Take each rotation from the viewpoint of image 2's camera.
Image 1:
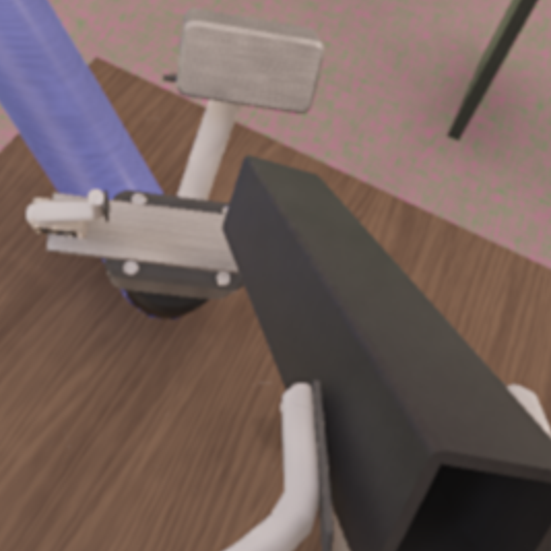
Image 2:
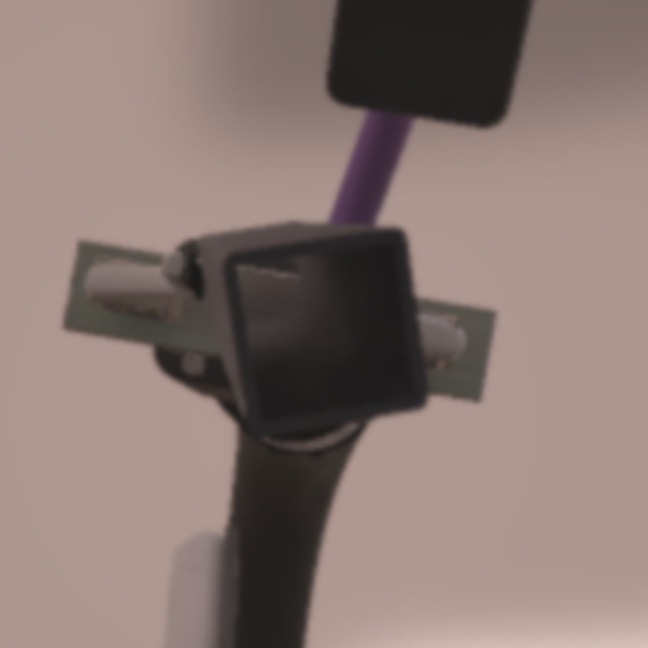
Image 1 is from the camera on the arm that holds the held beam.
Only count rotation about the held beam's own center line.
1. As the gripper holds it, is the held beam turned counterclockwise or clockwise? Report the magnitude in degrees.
Counterclockwise, 18.2°

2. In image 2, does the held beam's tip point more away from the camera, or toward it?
Toward
